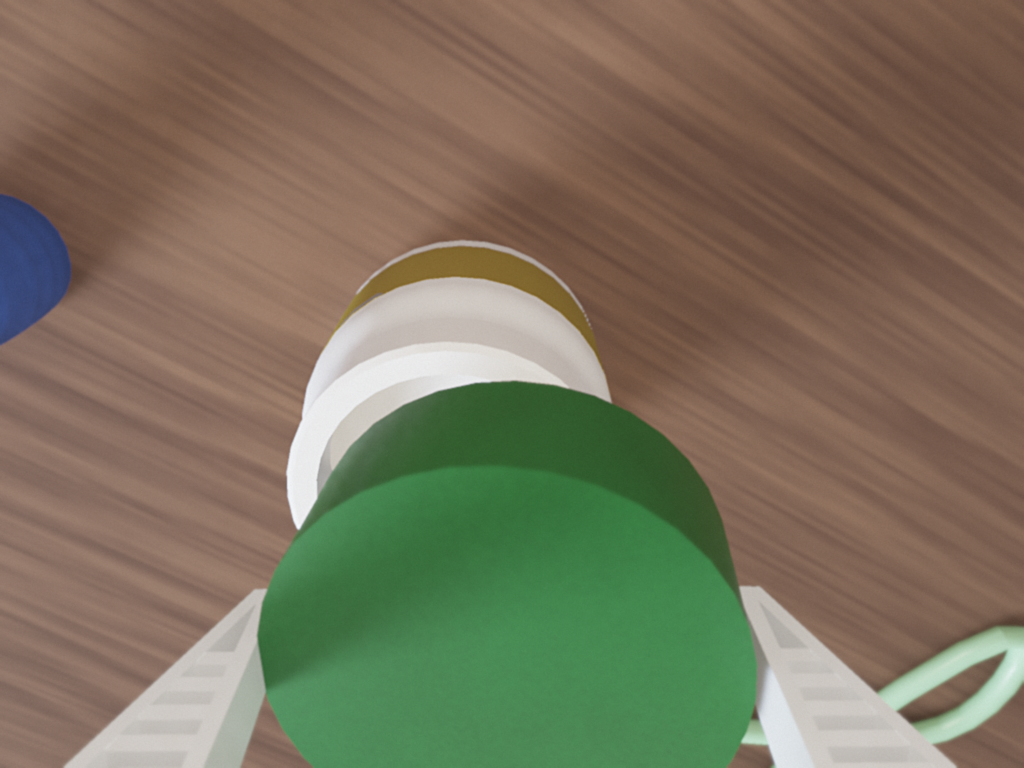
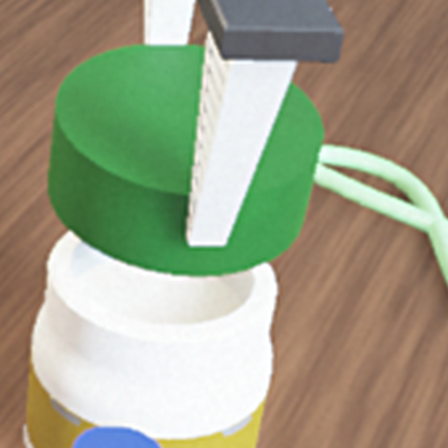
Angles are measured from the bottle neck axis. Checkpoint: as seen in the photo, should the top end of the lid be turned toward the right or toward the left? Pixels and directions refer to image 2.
left
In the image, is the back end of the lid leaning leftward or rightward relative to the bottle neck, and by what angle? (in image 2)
Rightward, 1.5°
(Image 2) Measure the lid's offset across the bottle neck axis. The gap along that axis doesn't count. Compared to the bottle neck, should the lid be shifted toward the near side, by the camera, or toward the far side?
Toward the near side, 10 mm.
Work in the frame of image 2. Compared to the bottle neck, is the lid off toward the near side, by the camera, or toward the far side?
Toward the far side, 10 mm.
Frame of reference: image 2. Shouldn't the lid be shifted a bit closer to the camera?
Yes
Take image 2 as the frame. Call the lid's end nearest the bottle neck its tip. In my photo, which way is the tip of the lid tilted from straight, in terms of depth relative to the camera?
Away from the camera
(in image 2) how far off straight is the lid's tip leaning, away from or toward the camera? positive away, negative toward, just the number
+5.4°
